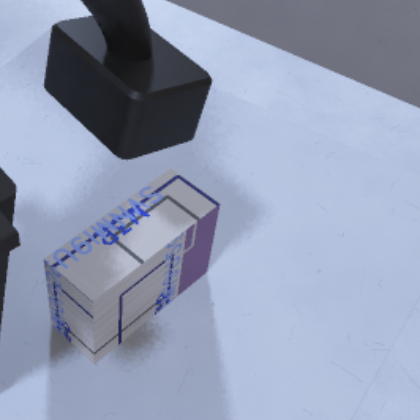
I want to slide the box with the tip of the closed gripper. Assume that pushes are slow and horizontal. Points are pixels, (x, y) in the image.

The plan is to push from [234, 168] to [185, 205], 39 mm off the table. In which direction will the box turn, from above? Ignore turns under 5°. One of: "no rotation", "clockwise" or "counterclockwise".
no rotation
